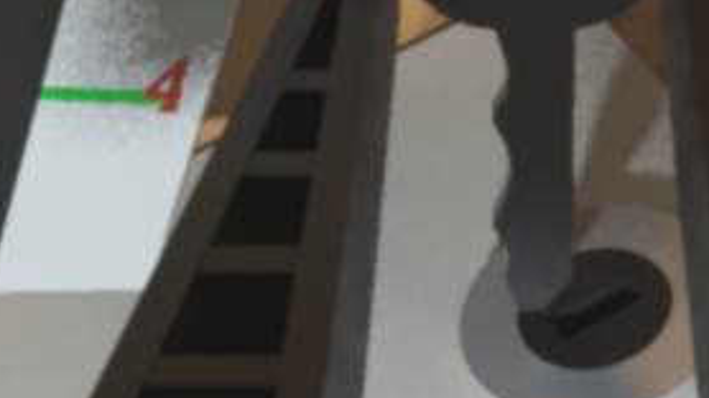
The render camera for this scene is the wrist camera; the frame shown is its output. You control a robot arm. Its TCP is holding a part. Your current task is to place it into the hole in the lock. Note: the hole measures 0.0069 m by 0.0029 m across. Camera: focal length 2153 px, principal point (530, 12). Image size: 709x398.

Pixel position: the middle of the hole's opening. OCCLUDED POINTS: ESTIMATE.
(594, 307)

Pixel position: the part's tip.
(530, 300)

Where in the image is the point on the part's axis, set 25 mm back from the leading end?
(530, 18)

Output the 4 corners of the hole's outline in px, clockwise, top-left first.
(547, 317), (624, 275), (641, 298), (564, 340)

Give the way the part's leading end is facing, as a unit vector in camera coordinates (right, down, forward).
[0.00, 0.87, 0.50]

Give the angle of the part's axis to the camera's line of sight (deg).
53°

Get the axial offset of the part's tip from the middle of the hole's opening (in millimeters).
2 mm

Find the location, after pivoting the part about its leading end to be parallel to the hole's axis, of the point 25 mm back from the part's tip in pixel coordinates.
(455, 64)

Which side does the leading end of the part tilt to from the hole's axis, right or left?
Left

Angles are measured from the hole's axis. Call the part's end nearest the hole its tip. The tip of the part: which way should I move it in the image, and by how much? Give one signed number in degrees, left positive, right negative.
-14°

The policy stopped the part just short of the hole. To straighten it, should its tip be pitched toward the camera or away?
Its tip should be pitched away from the camera.

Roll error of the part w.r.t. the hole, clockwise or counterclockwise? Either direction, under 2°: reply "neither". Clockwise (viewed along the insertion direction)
Clockwise

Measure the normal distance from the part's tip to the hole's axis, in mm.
5 mm
